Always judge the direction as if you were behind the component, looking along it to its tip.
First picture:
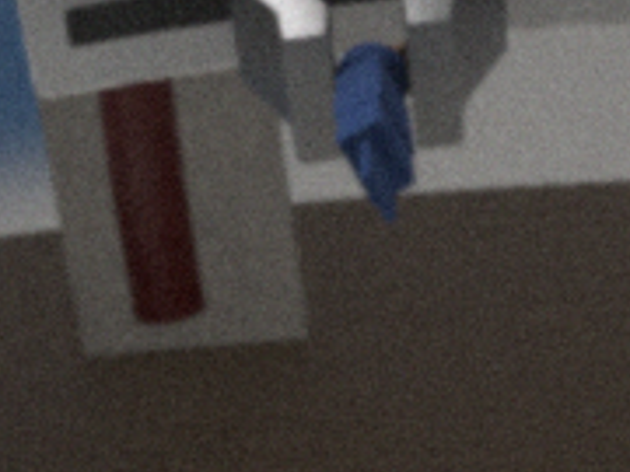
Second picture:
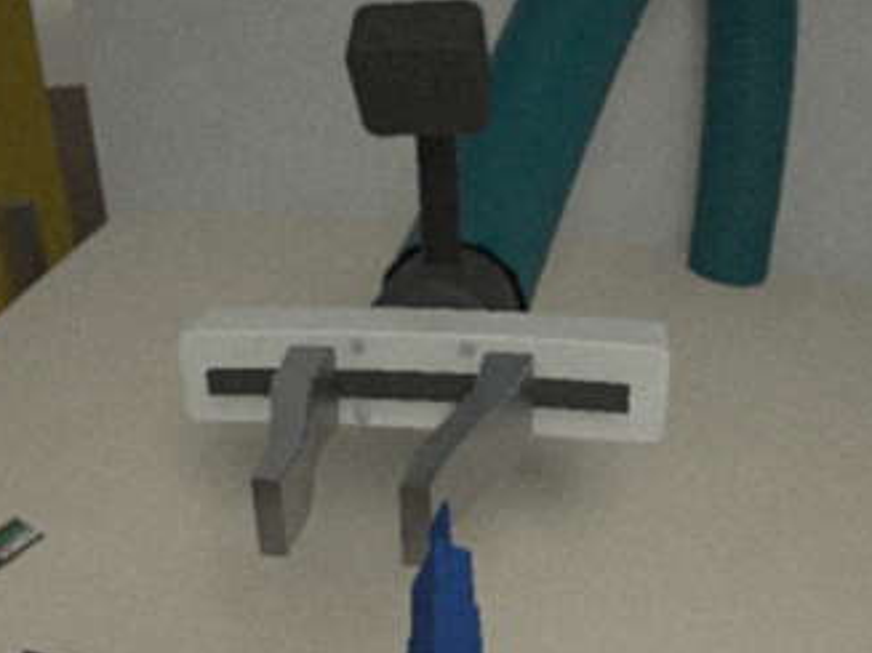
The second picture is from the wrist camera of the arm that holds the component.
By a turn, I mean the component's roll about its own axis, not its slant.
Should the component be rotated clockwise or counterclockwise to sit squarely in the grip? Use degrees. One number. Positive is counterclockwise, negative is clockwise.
22
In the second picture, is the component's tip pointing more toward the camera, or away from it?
Away
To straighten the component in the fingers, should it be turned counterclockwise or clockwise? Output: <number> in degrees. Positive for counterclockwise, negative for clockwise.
22
